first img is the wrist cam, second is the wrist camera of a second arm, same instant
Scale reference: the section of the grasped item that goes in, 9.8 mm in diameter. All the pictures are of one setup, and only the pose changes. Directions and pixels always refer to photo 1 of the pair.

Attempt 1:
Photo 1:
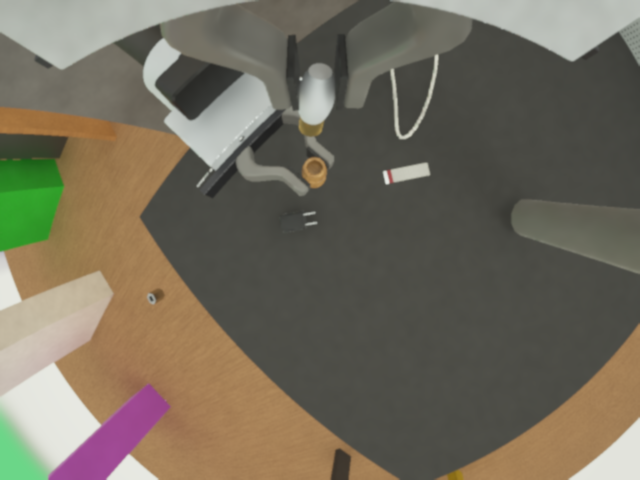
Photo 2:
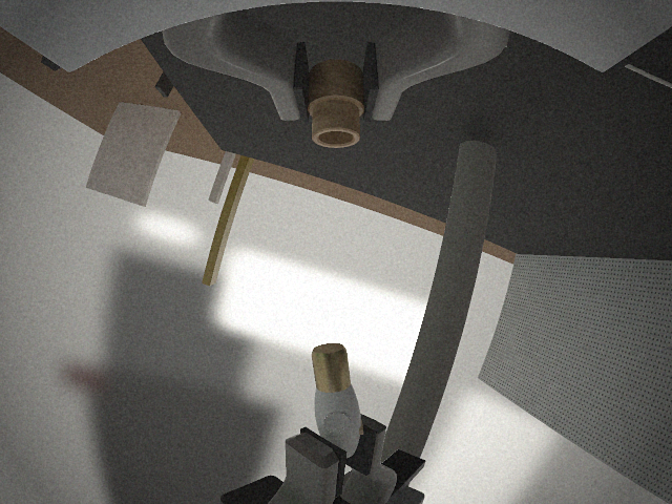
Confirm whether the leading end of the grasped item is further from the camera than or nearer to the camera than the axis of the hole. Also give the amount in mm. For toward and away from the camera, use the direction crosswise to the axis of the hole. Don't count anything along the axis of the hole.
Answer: 0 mm
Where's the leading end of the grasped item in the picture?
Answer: [310, 128]
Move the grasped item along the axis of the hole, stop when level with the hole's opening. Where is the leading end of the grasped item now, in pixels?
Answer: [309, 167]

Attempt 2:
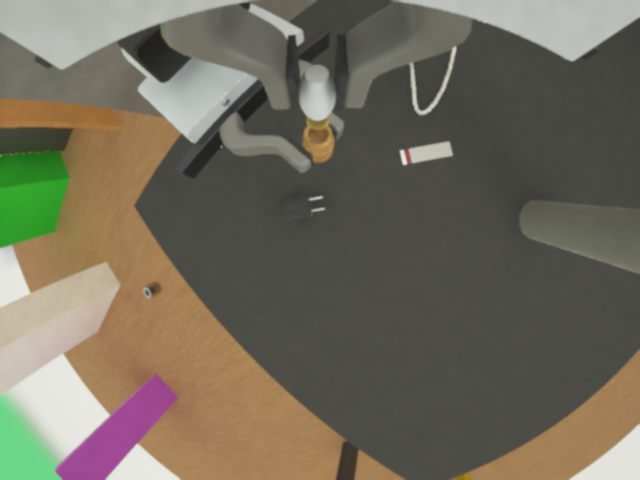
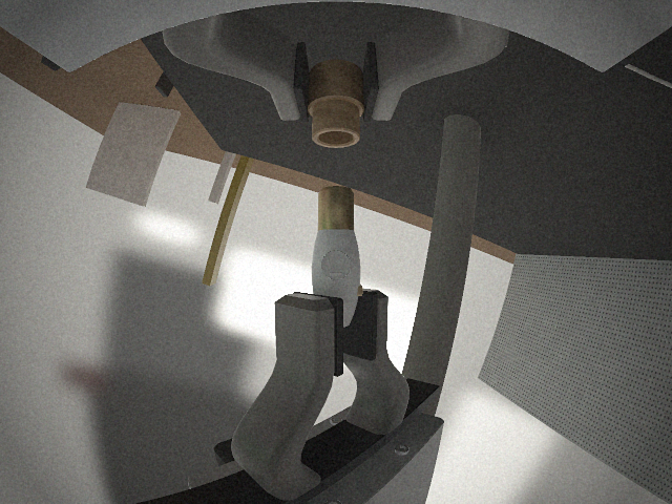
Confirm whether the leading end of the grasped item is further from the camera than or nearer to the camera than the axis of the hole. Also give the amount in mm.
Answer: 0 mm
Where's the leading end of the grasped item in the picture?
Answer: [317, 121]
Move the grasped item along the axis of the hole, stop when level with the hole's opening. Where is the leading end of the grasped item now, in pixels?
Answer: [318, 133]

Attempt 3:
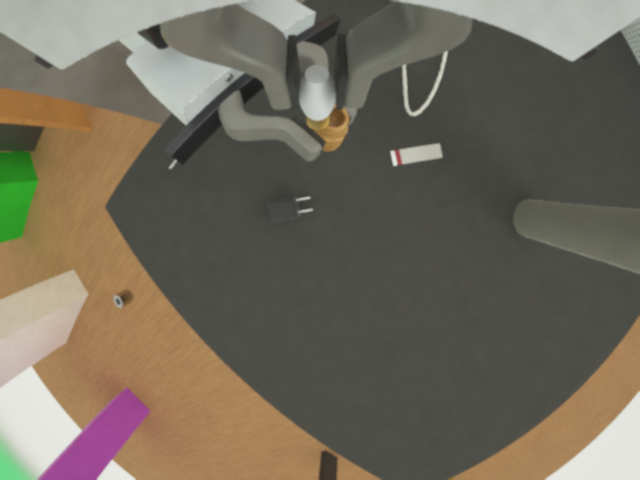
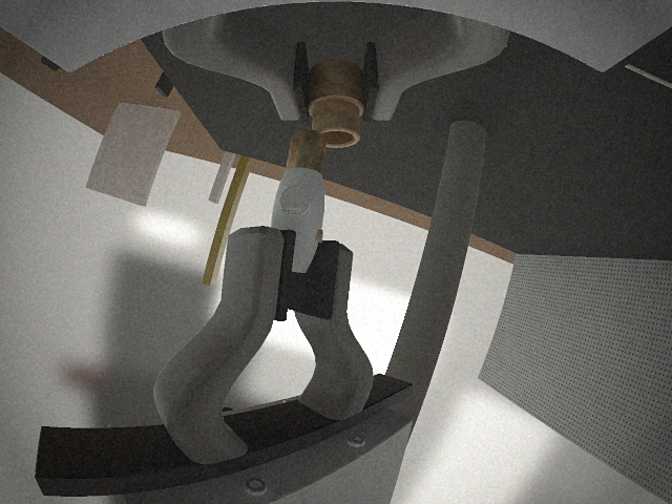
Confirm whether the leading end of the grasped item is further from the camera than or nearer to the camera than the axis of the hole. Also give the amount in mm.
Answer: 5 mm nearer
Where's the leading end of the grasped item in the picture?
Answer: [317, 121]
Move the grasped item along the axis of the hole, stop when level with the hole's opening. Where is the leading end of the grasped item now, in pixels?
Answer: [317, 121]

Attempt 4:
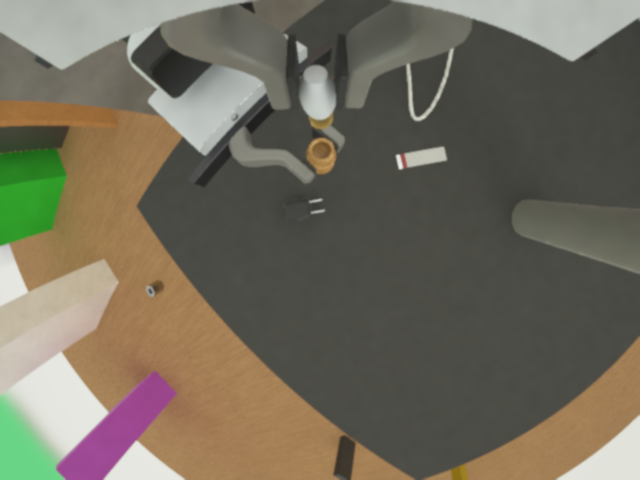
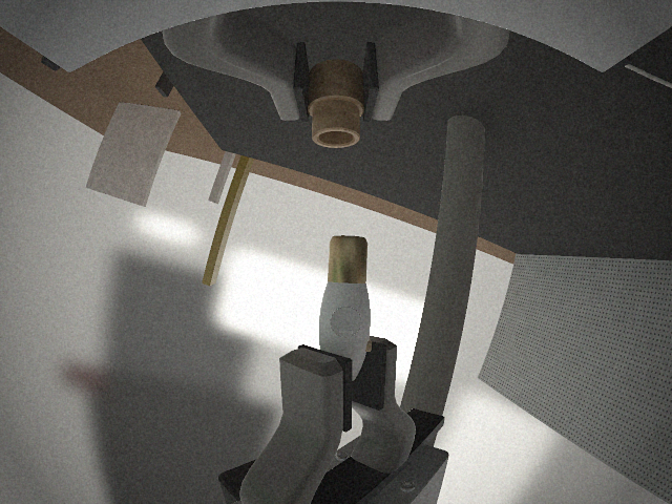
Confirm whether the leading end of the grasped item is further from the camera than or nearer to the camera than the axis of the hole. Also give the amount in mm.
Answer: 5 mm further
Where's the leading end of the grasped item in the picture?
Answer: [321, 119]
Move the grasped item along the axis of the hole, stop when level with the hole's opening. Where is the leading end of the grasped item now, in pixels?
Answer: [320, 140]

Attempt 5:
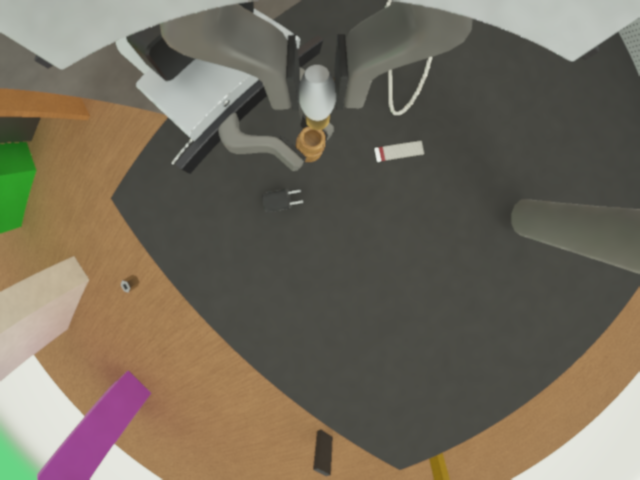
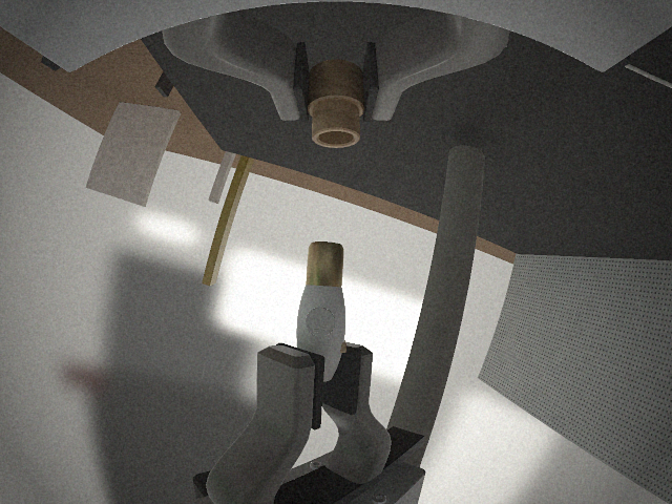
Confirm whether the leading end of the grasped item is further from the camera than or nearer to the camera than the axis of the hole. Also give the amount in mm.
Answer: 3 mm nearer
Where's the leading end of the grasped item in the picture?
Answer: [317, 121]
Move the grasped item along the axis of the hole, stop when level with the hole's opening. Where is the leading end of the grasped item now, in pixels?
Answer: [310, 141]
